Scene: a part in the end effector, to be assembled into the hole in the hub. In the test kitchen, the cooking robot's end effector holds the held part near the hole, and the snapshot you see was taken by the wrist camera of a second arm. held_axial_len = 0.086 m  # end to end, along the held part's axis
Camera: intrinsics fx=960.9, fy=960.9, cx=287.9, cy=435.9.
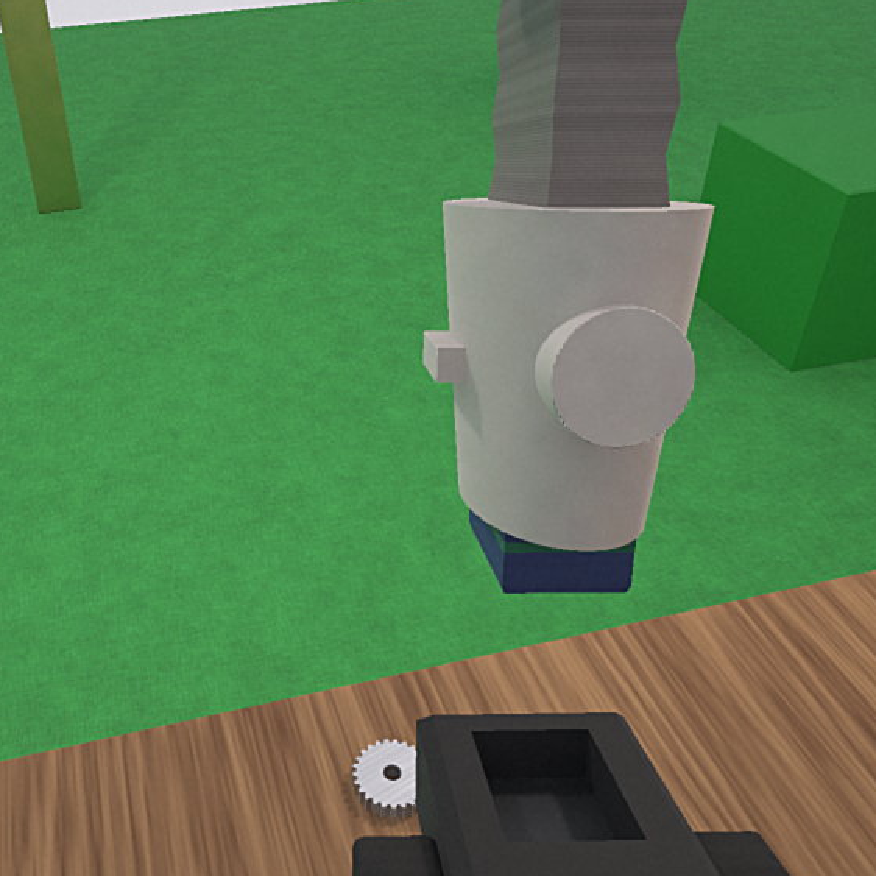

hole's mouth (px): (550, 780)
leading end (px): (542, 558)
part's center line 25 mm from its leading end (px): (556, 355)
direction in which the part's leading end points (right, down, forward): [0.01, 0.96, 0.27]
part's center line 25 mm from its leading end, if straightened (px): (553, 355)
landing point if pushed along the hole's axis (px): (530, 781)
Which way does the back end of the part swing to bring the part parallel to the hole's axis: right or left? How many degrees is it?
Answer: left, 1°
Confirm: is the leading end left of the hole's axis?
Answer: yes
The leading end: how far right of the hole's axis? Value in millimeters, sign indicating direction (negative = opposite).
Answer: -3
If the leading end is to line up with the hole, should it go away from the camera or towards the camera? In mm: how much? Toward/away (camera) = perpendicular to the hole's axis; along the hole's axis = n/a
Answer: away, 1 mm
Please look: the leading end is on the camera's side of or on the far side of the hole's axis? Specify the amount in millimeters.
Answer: camera's side, 1 mm
